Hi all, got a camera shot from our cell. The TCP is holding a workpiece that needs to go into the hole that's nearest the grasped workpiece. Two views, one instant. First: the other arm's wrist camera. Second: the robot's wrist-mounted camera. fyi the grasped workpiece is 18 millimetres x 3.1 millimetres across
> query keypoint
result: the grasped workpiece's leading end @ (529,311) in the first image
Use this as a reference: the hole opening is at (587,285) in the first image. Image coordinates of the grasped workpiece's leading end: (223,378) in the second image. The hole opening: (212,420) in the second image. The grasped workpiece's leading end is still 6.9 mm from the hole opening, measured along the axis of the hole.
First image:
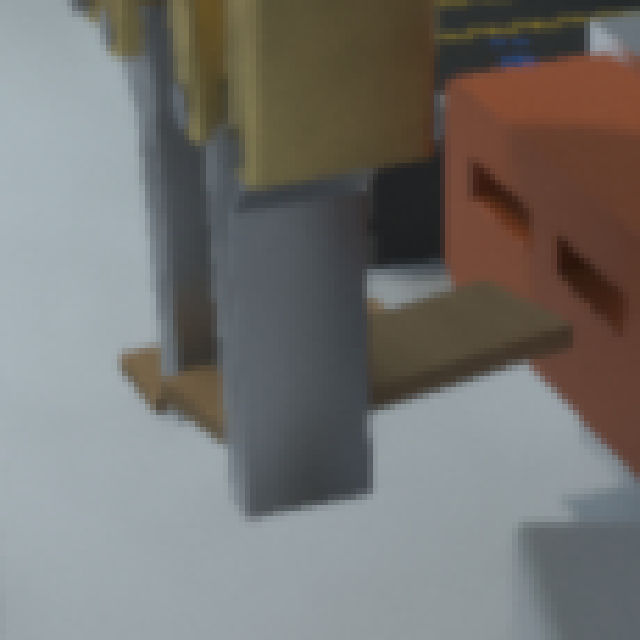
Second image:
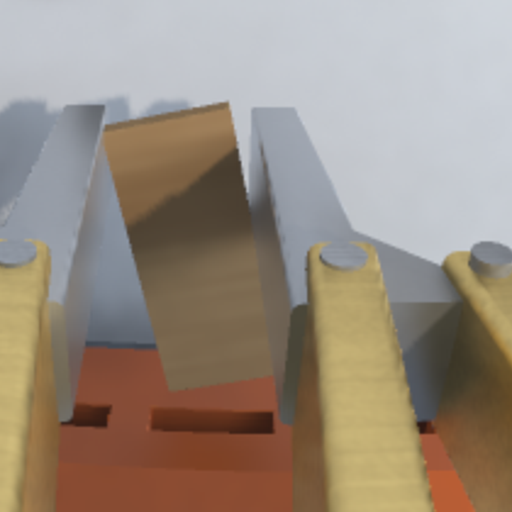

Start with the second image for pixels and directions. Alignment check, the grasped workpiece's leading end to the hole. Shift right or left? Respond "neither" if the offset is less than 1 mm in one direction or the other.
Left
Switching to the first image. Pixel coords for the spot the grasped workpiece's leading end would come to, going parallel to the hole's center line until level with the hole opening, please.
(581,301)
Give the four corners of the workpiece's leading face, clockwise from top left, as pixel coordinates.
(487,277), (573,322), (573,347), (488,301)
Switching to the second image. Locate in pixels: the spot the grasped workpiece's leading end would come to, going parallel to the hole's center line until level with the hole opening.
(222,409)
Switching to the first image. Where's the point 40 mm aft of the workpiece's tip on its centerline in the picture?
(246,401)
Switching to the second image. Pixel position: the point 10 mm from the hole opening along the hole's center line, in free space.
(214,374)
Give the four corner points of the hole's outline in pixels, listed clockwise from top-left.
(151,407), (272,411), (274,433), (149,429)
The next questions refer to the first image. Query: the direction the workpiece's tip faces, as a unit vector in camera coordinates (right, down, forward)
[0.88, -0.32, 0.35]
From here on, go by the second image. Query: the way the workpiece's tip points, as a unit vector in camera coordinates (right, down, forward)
[0.22, 0.89, 0.40]
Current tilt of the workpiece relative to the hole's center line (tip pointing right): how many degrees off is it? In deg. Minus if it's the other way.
+12.1
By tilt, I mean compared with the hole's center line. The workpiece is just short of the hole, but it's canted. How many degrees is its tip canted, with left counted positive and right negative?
-12.1°
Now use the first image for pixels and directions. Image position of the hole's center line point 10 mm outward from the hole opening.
(511,300)
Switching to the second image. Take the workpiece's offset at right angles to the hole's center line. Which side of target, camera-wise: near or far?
Far.
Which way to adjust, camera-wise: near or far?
Near.
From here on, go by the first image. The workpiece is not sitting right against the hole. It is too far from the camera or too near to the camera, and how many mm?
Too far from the camera, by 2.8 mm.
